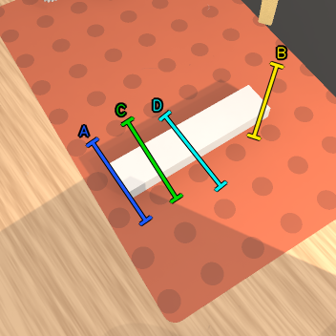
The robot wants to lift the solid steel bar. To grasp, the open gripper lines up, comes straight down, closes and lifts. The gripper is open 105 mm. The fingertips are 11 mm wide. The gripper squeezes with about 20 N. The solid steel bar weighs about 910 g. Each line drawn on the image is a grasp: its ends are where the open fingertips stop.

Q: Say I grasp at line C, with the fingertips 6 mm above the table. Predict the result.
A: It swings in the fingers, since they grip too far from its center of mass.
